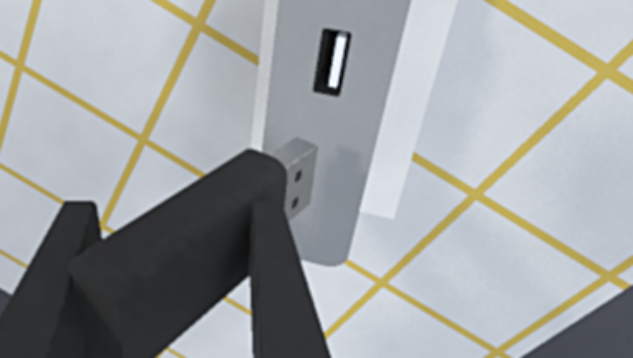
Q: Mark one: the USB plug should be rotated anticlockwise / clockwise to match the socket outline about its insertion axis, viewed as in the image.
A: clockwise
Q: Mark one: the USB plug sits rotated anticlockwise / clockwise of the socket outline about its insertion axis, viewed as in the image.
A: anticlockwise
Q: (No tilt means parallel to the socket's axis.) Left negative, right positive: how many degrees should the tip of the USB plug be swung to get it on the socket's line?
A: -21°
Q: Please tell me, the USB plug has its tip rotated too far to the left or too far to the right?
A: Too far to the right.
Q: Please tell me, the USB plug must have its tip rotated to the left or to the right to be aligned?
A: To the left.
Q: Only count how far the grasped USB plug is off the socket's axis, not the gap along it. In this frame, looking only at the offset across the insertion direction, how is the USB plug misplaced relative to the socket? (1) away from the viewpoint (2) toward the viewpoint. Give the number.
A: 1
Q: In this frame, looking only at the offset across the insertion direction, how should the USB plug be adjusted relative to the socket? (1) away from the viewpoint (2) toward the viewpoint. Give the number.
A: 2
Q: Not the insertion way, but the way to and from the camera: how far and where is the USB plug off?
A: 12.8 mm too far from the camera
